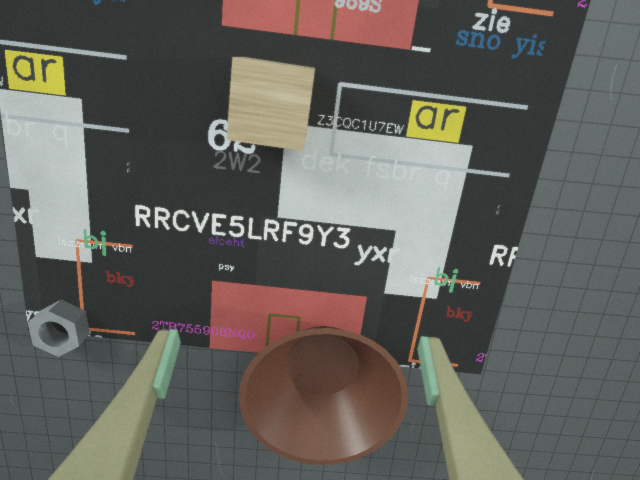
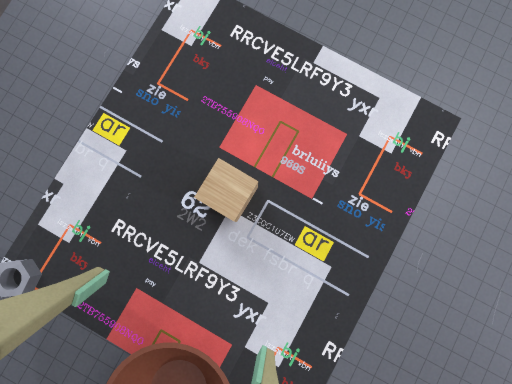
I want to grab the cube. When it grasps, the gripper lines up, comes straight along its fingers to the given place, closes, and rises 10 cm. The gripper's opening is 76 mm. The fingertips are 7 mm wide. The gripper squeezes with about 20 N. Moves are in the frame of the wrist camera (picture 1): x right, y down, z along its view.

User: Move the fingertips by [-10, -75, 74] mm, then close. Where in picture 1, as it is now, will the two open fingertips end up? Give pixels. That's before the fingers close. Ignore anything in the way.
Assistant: [204, 145] and [364, 150]

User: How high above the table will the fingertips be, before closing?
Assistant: 14 mm

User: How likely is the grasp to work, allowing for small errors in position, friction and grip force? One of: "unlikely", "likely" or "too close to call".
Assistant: unlikely

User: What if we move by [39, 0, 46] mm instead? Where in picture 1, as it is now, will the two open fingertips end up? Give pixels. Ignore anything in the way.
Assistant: [306, 312] and [488, 318]

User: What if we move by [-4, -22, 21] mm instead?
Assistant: [184, 263] and [394, 269]
